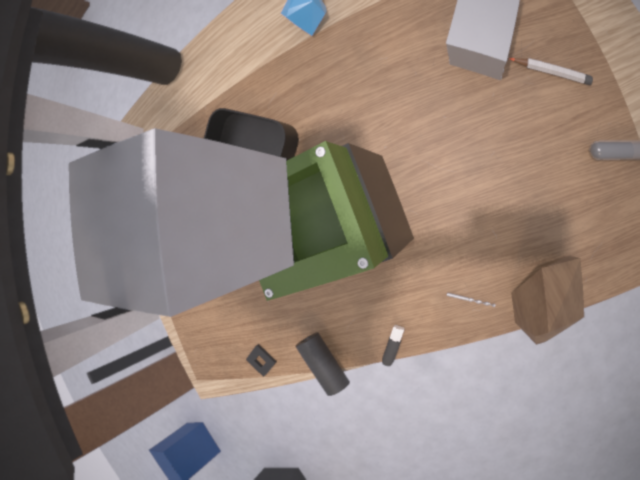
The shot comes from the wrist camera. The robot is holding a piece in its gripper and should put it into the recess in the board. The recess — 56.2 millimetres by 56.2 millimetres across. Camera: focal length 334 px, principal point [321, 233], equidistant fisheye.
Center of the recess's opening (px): [296, 217]
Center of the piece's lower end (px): [244, 215]
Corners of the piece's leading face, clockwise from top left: [203, 172], [286, 158], [293, 265], [210, 264]
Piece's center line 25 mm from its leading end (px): [217, 217]
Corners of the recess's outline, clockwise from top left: [252, 195], [317, 162], [347, 243], [278, 268]
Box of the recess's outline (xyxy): [252, 162, 347, 268]
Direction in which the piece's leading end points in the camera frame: [0.34, -0.09, 0.94]
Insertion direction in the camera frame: [0.41, -0.13, 0.90]
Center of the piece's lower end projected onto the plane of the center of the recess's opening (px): [290, 209]
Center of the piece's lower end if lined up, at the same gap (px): [251, 225]

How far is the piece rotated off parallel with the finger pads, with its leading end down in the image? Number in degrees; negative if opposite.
0

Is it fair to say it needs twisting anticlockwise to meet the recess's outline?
Yes

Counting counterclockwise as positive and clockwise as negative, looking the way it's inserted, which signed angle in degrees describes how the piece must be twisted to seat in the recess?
17°

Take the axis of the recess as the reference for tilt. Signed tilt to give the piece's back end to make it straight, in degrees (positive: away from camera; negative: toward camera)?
+5°

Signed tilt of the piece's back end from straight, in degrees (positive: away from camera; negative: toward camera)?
-5°

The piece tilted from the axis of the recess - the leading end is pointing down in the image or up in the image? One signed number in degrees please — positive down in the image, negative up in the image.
2

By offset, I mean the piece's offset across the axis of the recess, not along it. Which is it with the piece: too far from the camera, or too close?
Too far from the camera, 3.7 mm.

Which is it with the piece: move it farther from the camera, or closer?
Move it closer to the camera, 3.7 mm.

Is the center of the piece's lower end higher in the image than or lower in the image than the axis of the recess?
Higher

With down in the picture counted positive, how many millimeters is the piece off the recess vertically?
-6.1 mm
